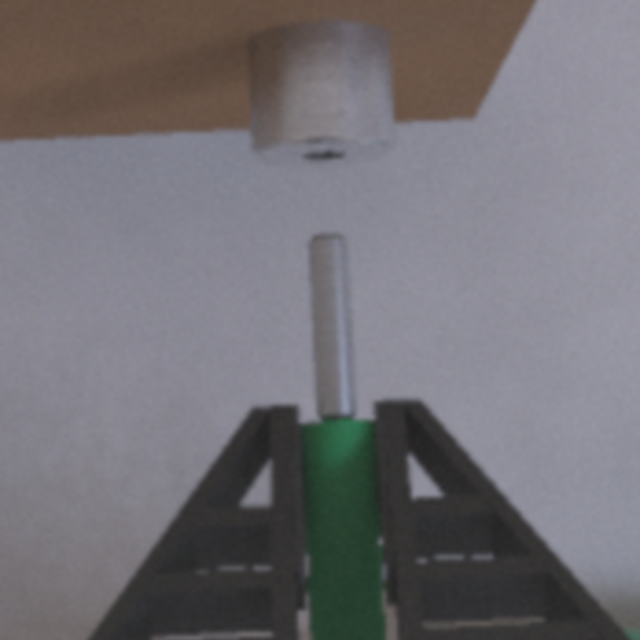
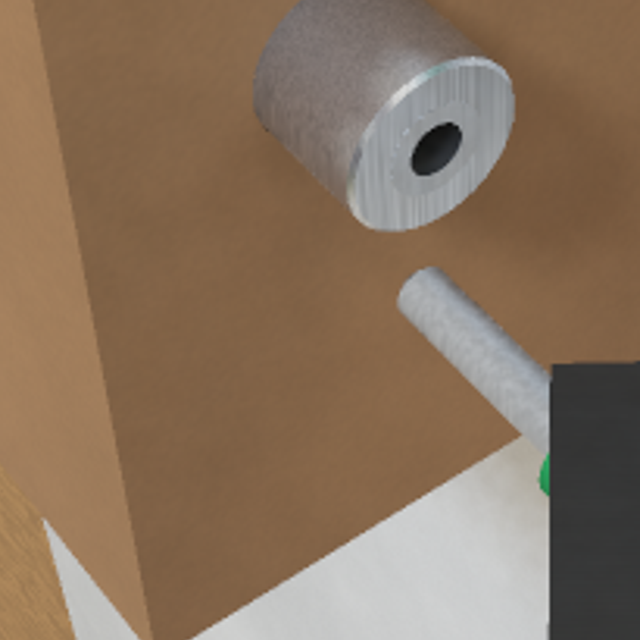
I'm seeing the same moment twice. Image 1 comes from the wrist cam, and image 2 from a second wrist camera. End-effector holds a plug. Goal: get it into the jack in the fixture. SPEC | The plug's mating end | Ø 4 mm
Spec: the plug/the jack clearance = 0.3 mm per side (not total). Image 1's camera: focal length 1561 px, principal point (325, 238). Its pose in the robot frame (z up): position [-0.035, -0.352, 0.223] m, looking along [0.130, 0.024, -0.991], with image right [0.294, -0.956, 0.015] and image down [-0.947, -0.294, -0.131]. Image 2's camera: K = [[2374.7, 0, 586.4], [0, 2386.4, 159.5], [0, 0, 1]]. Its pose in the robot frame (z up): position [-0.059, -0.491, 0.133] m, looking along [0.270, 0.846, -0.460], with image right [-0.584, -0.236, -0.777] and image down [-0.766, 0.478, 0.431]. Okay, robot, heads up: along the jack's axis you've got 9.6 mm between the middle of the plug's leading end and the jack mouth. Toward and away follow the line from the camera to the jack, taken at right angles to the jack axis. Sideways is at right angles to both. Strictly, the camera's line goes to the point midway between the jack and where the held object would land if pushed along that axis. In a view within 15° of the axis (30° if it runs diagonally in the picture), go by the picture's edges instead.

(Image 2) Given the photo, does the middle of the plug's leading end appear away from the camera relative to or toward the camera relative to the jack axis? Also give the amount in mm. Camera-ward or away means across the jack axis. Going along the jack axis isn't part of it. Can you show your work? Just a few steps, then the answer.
Image 2: tip at (416, 285), jack at (435, 149)
Image 1: tip at (327, 235), jack at (323, 155)
Let g be the gap along the axis, d the offset away from image 2's camera, and s the offset downward in image 2
s ≈ 7.7 mm
In image 2 it looks 5.3 mm out along the axis: 0.81 g + 0.58 d - 0.02 s = 5.3
In image 1 it looks 0.0 mm across the axis (right is positive): -0.89 d - 0.46 s = 0.0
Solving: g = 9.6 mm, d = -4.0 mm
Answer: toward, 4.0 mm
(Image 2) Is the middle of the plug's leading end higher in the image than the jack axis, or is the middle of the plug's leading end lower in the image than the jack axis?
lower
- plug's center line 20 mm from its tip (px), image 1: (338, 441)
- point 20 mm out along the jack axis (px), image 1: (333, 347)
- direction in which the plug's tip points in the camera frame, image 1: [-0.05, -0.99, 0.13]
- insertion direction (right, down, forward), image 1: [-0.05, -0.99, 0.13]
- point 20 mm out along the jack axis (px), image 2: (613, 315)
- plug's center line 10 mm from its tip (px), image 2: (506, 375)
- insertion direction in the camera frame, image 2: [-0.63, -0.56, 0.54]
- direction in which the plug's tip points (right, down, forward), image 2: [-0.63, -0.56, 0.54]
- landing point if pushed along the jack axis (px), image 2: (335, 205)
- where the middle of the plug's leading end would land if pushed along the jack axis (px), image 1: (322, 139)
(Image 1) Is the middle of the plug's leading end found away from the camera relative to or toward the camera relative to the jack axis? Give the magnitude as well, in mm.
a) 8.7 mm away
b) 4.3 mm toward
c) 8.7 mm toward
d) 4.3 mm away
c
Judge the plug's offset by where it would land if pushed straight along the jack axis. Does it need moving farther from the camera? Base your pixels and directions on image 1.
Yes.
